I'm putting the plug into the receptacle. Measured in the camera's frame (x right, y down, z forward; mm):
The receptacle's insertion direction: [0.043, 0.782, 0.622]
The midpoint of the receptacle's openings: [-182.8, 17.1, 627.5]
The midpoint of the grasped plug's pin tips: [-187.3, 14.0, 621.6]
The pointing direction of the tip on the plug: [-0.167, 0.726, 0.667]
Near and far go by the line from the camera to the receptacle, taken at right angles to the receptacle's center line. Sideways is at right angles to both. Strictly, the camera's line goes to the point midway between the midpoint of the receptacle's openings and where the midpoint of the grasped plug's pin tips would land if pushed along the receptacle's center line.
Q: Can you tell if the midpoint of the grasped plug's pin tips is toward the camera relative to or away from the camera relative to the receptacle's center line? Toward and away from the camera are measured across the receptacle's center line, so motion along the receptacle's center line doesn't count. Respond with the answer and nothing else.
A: toward
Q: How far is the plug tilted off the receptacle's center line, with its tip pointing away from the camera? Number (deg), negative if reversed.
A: 9
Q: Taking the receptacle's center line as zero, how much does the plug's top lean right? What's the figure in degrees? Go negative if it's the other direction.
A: 10
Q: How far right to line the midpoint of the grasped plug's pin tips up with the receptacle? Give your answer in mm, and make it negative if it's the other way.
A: 5.0
